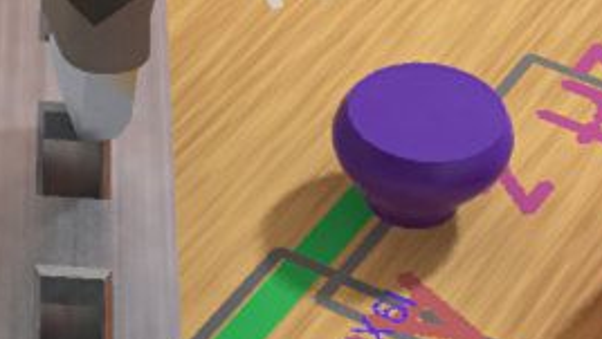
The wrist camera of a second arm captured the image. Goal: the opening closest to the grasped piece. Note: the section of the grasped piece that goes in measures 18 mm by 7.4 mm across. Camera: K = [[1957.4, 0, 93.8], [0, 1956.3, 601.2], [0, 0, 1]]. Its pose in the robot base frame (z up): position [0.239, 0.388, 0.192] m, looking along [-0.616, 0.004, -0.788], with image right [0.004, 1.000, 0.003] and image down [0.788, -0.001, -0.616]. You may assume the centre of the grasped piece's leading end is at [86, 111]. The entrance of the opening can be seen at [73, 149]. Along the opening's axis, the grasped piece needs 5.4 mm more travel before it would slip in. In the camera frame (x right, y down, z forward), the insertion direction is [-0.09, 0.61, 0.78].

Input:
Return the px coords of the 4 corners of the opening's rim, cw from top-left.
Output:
[44, 105], [103, 109], [104, 195], [42, 191]
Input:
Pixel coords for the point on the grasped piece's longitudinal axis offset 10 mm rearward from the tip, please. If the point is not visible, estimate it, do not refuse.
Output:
[92, 53]
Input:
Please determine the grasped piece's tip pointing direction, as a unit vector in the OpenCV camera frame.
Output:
[-0.09, 0.61, 0.78]
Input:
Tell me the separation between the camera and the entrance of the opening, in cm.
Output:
29.3 cm
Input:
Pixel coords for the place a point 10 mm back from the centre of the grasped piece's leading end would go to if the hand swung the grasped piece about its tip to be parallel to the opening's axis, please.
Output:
[92, 53]
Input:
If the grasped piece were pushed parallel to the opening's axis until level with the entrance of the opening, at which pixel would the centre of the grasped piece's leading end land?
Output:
[83, 141]
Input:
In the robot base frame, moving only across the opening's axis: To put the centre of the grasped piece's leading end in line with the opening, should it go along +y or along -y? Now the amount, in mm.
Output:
1.4 mm -y
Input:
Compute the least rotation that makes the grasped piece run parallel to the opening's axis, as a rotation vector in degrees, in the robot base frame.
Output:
[0, 0, 0]
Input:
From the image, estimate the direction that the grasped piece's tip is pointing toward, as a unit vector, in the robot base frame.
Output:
[0.00, -0.08, -1.00]
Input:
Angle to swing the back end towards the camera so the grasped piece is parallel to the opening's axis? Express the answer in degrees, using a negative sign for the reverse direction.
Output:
0
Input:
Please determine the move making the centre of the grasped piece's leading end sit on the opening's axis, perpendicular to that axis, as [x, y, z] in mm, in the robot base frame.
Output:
[2.0, -1.4, 0.1]
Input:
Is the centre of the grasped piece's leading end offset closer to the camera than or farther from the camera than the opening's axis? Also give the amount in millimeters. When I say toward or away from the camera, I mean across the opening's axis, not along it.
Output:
2.1 mm farther
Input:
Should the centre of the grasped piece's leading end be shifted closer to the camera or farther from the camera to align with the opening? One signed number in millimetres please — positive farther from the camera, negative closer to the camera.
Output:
-2.1
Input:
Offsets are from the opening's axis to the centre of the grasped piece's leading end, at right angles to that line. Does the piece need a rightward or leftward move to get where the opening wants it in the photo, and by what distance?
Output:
Leftward, 1.3 mm
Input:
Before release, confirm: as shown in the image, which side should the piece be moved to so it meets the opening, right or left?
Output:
Left
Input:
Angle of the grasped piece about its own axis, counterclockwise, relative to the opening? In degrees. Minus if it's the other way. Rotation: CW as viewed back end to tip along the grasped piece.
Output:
+15
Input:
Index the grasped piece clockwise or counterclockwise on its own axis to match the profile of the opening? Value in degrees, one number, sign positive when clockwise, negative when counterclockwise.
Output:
+15
